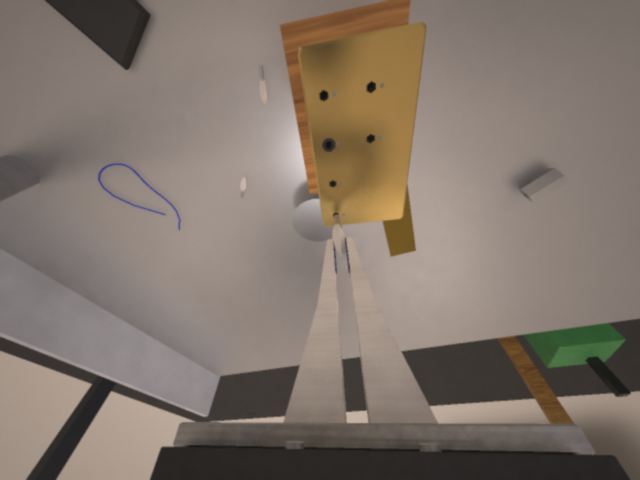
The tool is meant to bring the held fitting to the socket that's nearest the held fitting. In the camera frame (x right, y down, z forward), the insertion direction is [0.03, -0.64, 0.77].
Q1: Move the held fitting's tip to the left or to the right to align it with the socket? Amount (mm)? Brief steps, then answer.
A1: Tip at (336, 216), socket at (336, 215)
Gap along the axis ≈ 5.2 mm
Pushed straight in, it lands at (336, 212)
Its miss has a component of 0.7 px to the right
Scale that way ≈ 1.47 px/mm
Offset = 0.7 / 1.47 = 0.5 mm
Final answer: Left, 0.5 mm

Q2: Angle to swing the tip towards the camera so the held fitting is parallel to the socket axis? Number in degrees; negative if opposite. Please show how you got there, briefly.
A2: If it were straight, the held fitting would be seen about 34° from end-on
It's seen about 34° from end-on
Its rear end leans 34 - 34 = 0°
Final answer: 0

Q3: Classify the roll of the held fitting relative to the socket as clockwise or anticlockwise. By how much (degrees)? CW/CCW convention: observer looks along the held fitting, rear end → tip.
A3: Hard to tell from this view: probably between 3 degrees clockwise and 39 degrees anticlockwise. A closer look or another angle would help.

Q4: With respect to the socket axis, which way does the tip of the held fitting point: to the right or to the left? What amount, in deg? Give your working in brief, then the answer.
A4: Tip at (336, 216)
30 mm back along its center line: (339, 246)
If it were straight, that would be at (339, 246)
The difference has a component of 0.1 px to the right
At about 1.79 px/mm, that's 0.1 / 1.79 = 0.1 mm
Its rear end leans asin(0.1 / 30) = 0° that way
Final answer: 0 degrees

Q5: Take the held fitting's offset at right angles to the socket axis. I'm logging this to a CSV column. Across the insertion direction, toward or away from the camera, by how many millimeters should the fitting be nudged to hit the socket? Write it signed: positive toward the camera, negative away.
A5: -2.4

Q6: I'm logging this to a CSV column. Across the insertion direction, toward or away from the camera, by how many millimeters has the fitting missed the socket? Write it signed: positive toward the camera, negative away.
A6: 2.4
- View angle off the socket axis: 34 degrees
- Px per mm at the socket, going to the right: 1.5
